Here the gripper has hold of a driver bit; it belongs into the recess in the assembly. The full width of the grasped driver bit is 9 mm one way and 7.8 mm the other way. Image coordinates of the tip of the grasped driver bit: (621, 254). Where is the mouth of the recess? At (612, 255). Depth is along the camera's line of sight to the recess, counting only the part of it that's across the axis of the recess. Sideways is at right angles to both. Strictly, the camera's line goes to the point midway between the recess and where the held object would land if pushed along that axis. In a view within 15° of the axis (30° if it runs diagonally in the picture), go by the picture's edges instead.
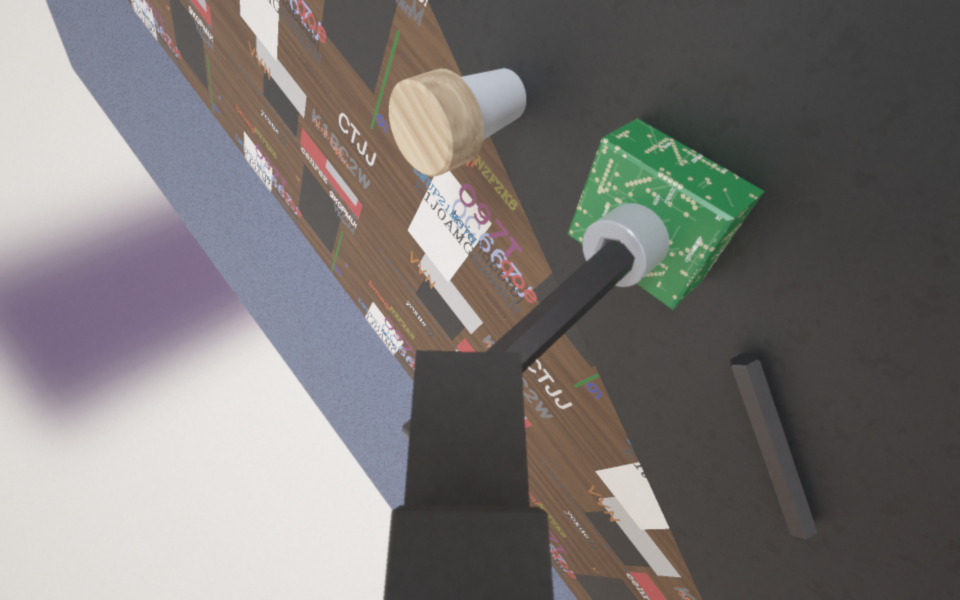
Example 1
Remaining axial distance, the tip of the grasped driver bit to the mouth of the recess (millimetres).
5.1 mm
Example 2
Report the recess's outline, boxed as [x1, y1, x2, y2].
[597, 240, 627, 269]
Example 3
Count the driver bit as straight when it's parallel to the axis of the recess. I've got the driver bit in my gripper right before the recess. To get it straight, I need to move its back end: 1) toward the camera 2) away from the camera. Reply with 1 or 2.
1
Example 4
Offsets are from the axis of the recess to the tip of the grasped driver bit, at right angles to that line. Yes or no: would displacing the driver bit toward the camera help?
No
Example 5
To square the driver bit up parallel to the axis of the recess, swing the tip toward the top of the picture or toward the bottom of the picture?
Down
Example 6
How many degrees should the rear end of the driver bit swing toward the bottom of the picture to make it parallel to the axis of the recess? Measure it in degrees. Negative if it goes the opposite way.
-4
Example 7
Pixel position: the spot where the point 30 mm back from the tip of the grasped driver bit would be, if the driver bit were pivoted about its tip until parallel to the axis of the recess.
(544, 314)
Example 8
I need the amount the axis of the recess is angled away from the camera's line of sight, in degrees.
44°
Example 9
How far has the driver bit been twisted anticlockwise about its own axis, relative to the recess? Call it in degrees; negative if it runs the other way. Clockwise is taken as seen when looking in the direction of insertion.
5
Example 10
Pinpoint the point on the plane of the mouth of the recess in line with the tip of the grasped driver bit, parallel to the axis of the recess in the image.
(632, 245)
